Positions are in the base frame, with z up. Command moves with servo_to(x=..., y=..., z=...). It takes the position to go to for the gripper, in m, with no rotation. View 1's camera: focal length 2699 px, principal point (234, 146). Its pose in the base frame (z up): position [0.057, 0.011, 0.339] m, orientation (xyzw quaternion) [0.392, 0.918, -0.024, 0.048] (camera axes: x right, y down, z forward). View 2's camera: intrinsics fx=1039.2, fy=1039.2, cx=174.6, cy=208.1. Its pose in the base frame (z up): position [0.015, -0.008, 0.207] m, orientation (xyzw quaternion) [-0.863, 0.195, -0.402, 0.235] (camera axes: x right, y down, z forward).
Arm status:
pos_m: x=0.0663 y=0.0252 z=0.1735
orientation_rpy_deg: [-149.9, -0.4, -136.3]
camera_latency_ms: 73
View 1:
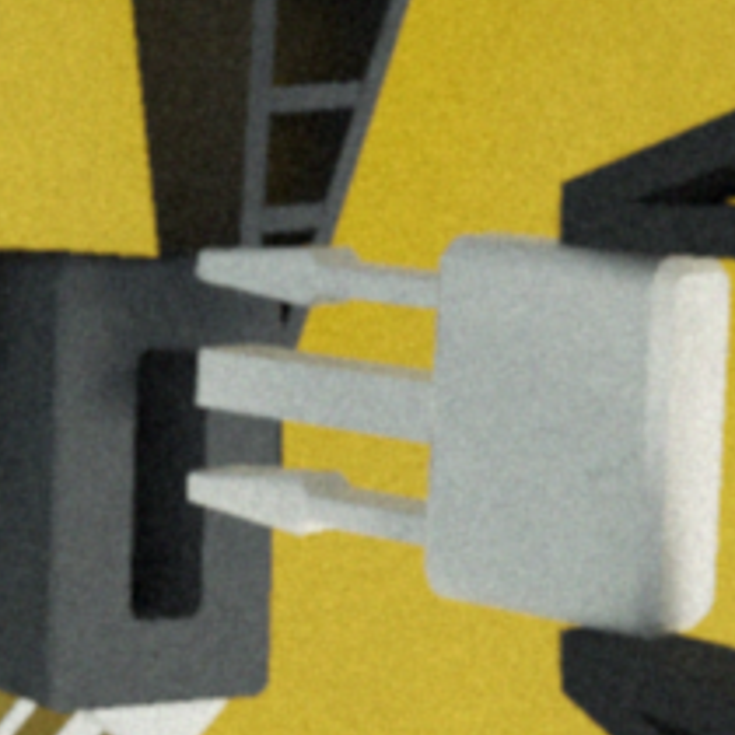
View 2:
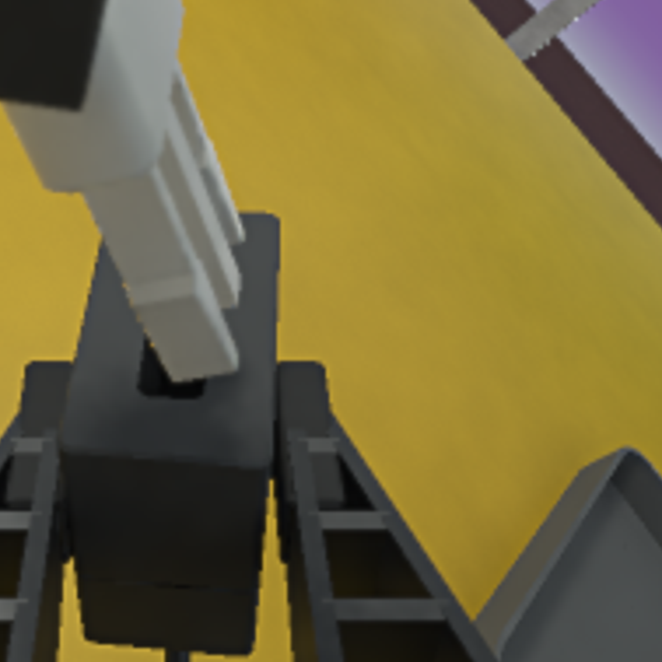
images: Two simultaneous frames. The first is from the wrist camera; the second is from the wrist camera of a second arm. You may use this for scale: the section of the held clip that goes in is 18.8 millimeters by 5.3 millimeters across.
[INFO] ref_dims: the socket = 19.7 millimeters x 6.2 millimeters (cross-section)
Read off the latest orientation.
[-149.9, -0.4, -136.3]
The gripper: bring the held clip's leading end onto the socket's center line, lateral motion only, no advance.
servo_to(x=0.0712, y=0.0332, z=0.1716)
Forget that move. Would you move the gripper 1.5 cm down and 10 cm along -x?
servo_to(x=-0.0337, y=0.0252, z=0.1585)
